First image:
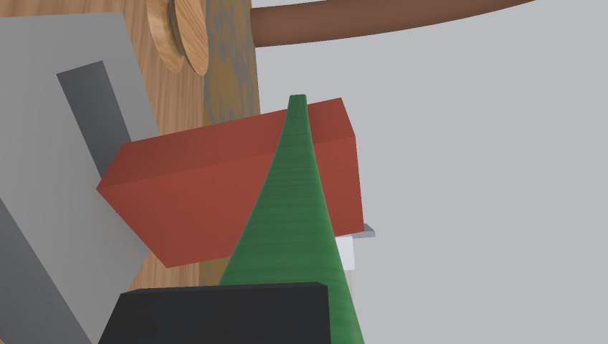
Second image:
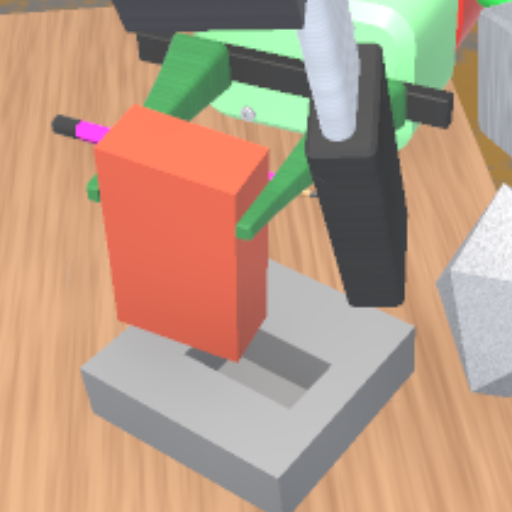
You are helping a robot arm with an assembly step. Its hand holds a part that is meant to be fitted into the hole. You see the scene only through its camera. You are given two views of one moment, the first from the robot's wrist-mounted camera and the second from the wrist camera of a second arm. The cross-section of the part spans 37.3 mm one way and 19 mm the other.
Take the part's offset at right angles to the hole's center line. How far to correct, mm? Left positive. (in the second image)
-15.9 mm

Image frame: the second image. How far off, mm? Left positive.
15.9 mm

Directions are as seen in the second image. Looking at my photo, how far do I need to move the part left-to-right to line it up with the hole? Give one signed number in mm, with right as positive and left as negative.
+15.9 mm

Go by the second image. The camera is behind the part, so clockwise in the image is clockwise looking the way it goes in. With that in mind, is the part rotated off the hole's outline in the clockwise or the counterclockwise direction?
It's rotated off in the counterclockwise direction.

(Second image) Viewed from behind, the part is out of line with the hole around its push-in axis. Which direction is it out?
Counterclockwise

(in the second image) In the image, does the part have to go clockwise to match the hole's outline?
Yes.

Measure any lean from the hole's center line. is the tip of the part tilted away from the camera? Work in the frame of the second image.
yes

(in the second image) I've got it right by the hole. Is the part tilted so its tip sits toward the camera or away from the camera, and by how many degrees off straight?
Tip away from the camera, 6°

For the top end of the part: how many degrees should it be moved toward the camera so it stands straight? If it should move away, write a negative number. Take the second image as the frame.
-6°

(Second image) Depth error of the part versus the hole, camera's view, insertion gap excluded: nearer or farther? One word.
farther

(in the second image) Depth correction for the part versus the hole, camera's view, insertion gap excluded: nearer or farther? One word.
nearer

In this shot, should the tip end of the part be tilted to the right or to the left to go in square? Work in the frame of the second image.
It should be tilted to the right.
